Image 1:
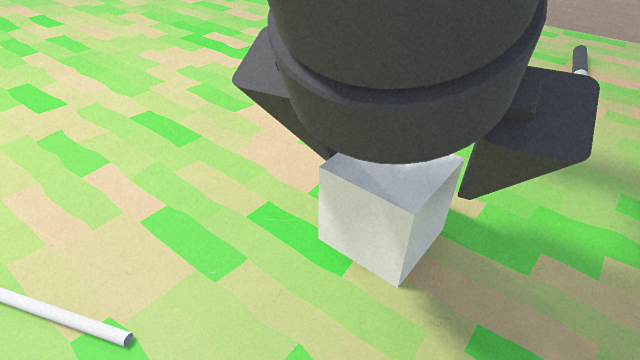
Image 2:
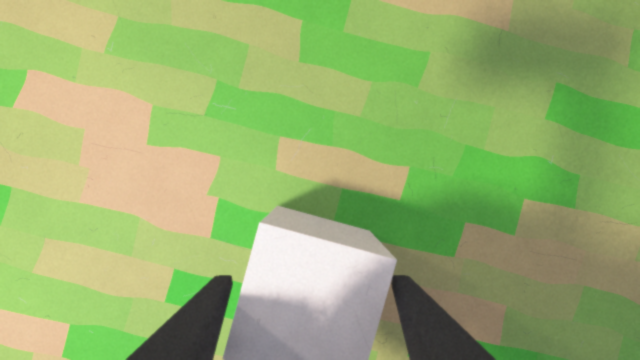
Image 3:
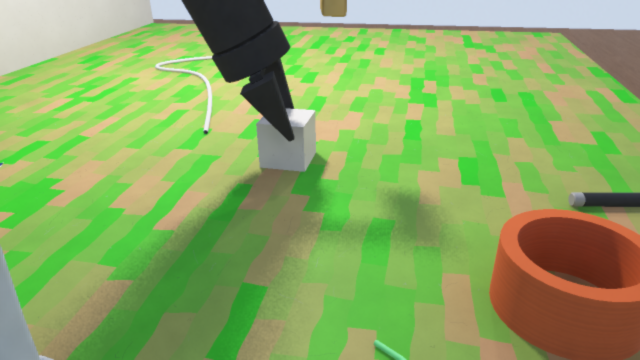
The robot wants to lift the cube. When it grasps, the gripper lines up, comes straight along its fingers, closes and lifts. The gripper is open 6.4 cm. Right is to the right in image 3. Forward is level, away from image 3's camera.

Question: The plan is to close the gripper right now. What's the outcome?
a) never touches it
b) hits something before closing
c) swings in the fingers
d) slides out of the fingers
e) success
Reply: e
